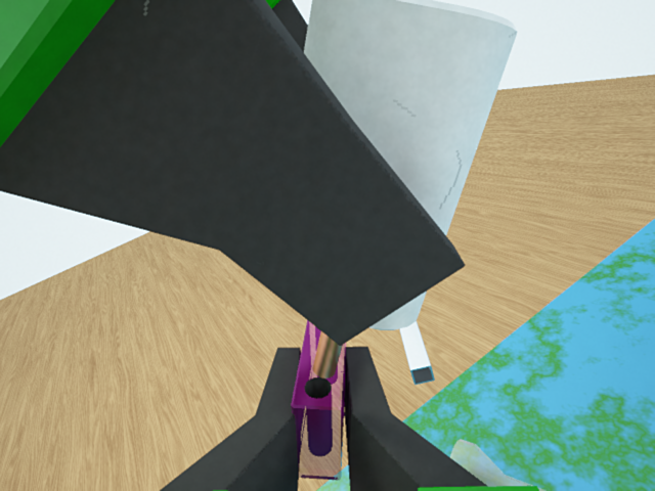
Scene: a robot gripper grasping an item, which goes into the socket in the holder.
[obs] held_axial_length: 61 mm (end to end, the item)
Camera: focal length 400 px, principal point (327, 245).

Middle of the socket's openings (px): (322, 352)
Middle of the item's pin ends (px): (334, 342)
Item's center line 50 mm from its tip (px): (397, 95)
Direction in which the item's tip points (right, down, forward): [-0.19, 0.89, 0.41]
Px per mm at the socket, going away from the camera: 3.3
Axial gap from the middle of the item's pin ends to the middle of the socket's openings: 2.8 mm
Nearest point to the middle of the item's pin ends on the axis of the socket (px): (322, 342)
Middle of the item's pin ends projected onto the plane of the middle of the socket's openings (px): (334, 352)

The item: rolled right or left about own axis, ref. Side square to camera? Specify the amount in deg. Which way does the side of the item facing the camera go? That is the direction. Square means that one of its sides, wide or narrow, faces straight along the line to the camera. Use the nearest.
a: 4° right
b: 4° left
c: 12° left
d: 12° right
b

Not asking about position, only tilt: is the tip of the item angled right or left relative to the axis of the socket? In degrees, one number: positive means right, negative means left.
-12

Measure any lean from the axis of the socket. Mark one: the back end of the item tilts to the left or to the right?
right

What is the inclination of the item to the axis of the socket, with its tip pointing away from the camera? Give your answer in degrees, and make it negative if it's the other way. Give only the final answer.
-4

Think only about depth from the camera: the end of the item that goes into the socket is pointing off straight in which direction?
Toward the camera

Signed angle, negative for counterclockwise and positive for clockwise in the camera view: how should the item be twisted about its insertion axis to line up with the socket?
-10°

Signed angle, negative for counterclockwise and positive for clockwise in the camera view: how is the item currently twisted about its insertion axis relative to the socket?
10°

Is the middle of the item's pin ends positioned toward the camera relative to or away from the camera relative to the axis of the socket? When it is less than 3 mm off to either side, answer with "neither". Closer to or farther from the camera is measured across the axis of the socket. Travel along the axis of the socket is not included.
neither

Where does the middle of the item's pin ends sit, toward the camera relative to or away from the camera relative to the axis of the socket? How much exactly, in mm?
Toward, 0.1 mm

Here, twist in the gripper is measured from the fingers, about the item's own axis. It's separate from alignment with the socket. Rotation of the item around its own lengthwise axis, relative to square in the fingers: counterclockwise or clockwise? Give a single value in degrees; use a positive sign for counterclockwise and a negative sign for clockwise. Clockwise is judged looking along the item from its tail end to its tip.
-16

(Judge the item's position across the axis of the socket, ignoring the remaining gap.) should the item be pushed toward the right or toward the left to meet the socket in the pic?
toward the left
